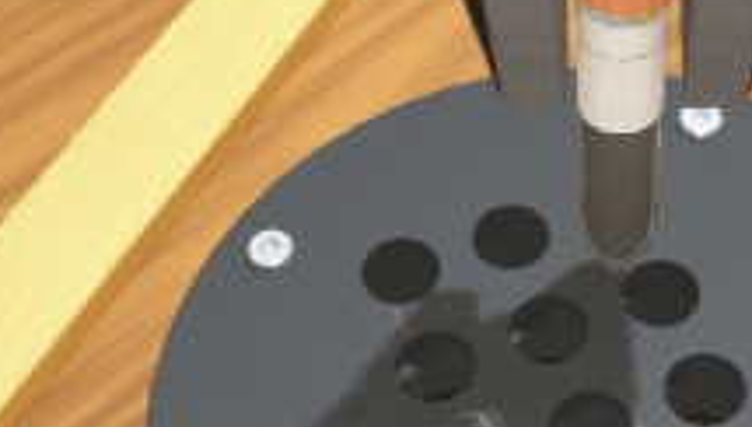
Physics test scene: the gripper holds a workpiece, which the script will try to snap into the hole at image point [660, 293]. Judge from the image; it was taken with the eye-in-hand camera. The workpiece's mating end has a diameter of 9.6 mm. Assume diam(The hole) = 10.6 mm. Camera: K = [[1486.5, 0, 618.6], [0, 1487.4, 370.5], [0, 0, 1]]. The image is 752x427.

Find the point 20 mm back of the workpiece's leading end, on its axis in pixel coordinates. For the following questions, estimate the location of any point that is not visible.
[618, 171]

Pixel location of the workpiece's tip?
[615, 266]

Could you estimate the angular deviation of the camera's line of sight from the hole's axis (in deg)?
33

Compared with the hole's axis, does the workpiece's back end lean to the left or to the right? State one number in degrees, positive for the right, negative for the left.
1

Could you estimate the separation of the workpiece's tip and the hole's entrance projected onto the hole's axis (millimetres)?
2

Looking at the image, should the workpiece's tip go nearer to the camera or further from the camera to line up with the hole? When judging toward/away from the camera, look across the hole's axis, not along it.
nearer

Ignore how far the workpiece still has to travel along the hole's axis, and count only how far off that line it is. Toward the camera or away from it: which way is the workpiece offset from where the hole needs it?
Away

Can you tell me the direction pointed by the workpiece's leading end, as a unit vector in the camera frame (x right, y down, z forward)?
[-0.02, 0.51, 0.86]

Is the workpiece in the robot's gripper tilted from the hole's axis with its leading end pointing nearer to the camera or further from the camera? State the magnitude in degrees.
1° nearer

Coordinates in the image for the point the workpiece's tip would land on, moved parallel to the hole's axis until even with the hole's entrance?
[615, 276]
